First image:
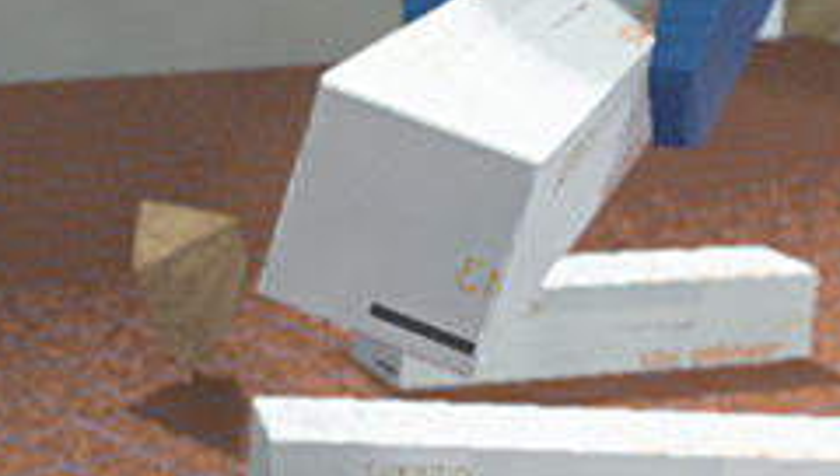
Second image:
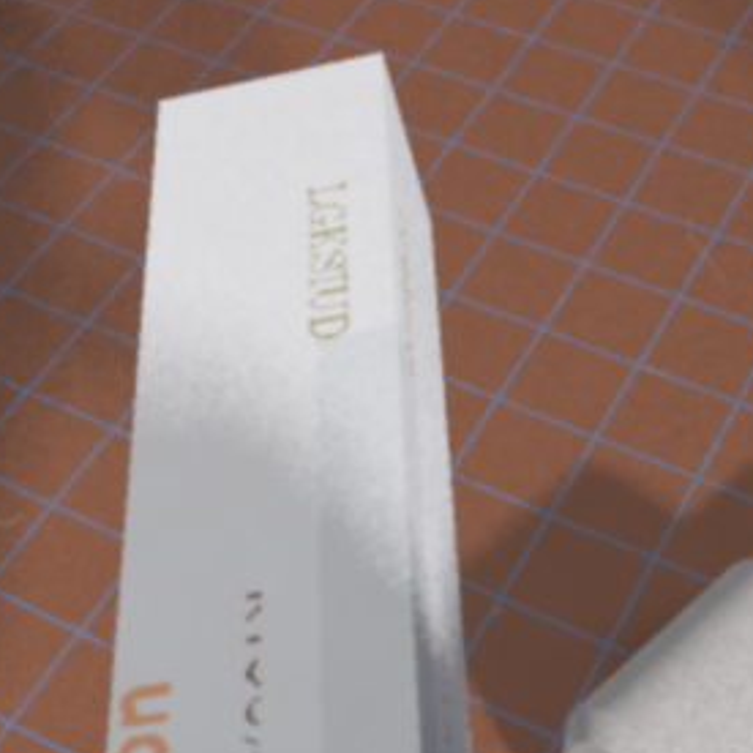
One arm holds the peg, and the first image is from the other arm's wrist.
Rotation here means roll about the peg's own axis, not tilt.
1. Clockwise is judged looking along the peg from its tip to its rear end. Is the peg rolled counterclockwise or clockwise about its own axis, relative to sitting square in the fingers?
Clockwise
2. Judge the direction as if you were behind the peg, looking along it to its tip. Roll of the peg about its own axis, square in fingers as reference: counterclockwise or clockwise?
Counterclockwise
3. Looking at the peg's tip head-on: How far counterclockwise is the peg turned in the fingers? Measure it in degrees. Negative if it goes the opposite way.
-15
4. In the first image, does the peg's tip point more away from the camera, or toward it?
Toward
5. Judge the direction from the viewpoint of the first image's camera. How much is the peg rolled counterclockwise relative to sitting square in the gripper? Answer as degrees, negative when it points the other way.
-15
